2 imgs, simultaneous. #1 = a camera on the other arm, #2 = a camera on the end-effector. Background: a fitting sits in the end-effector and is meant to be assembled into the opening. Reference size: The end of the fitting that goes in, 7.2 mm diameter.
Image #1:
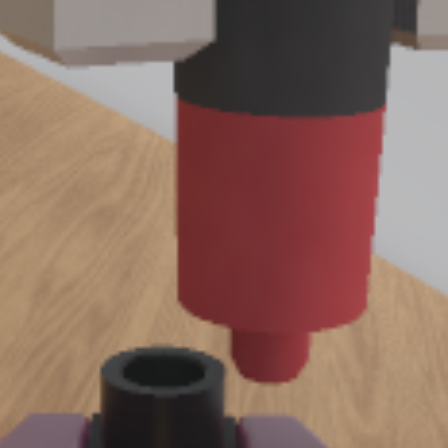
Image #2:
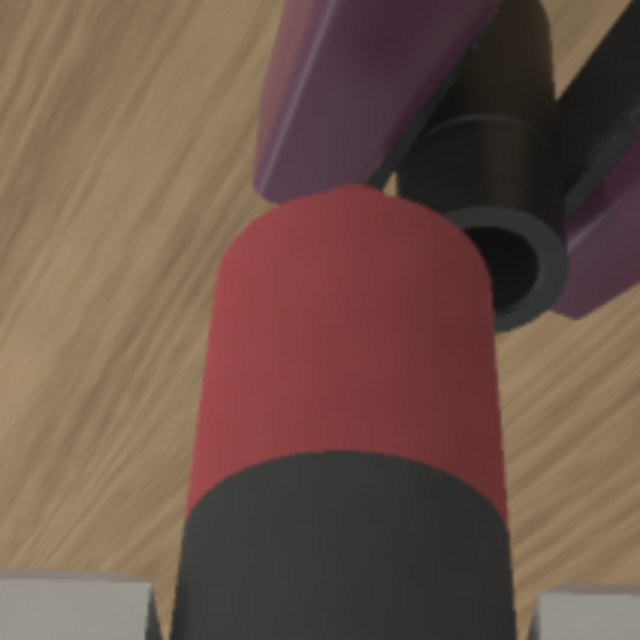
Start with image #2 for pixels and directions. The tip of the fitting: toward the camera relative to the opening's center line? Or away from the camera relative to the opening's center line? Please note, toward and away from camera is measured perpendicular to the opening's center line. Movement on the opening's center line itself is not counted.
toward
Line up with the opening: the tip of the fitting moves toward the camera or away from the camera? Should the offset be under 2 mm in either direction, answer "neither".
away
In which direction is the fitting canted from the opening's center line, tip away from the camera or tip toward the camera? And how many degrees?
0°
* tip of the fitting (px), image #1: (268, 371)
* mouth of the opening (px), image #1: (163, 369)
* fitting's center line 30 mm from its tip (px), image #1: (282, 41)
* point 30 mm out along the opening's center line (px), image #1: (167, 40)
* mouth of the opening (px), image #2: (481, 274)
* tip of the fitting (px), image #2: (355, 219)
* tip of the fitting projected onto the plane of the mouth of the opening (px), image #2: (355, 218)
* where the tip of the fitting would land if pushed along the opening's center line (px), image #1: (268, 373)
